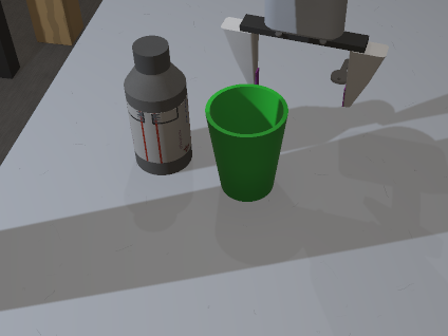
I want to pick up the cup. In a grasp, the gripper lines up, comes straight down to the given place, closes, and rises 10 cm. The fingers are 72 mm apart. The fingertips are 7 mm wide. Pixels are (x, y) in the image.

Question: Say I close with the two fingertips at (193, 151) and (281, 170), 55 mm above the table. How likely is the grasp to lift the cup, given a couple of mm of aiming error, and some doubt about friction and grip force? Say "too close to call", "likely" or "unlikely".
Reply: unlikely
